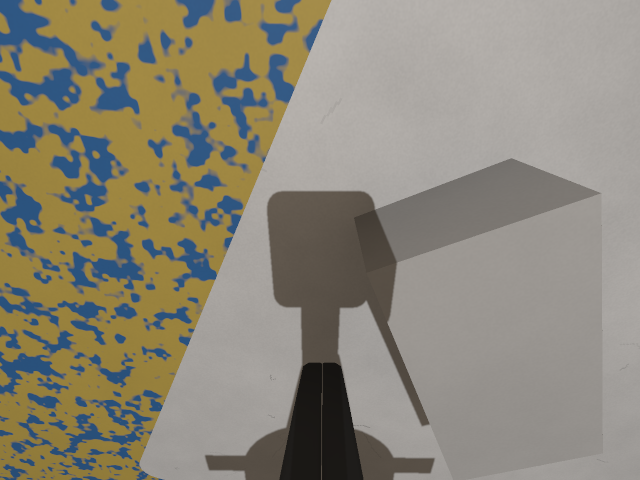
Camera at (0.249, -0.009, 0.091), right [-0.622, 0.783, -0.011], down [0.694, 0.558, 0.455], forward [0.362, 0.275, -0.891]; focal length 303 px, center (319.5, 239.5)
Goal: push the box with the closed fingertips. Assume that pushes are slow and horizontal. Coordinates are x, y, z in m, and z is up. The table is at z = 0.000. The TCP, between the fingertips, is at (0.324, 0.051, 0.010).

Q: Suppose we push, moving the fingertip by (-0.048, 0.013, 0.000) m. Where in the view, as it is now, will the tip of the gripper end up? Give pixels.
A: (440, 307)

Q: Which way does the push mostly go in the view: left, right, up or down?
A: right

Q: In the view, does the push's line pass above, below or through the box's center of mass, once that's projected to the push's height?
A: Above it

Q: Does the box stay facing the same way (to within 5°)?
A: No
